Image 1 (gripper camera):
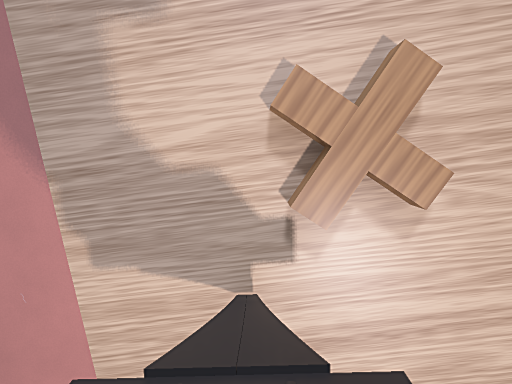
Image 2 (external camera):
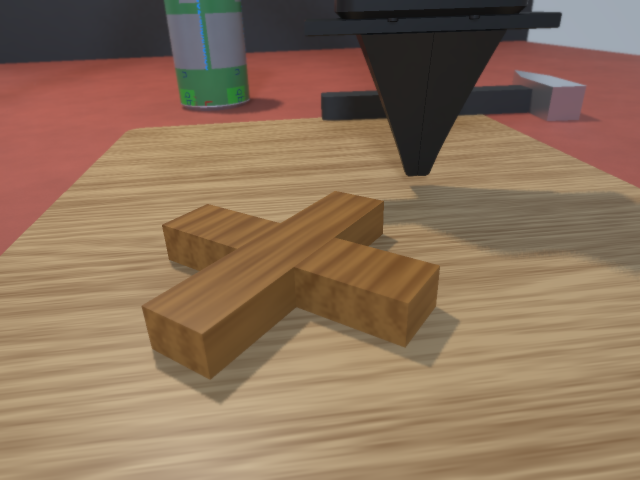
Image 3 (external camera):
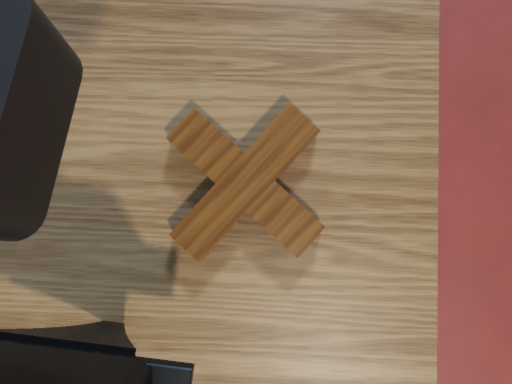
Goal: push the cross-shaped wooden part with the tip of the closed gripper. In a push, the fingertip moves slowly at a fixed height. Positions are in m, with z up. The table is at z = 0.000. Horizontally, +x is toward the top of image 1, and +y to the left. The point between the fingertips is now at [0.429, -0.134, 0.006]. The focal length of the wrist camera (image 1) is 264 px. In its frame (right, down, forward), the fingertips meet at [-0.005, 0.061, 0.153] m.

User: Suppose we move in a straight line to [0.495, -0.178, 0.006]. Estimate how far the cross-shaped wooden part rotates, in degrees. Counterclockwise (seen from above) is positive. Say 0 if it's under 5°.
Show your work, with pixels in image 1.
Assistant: The push goes from [247, 297] to [327, 185].
In image 1, it goes mostly up.
The center of mass is at [358, 140].
The push's line passes through the center of mass.
Pushing up, through the center of mass, slides it with almost no turn.
Answer: 0

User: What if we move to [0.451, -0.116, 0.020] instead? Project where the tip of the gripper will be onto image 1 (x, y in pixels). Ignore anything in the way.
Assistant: [212, 274]

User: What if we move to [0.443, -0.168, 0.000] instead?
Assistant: [305, 271]

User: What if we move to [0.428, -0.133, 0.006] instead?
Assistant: [246, 299]
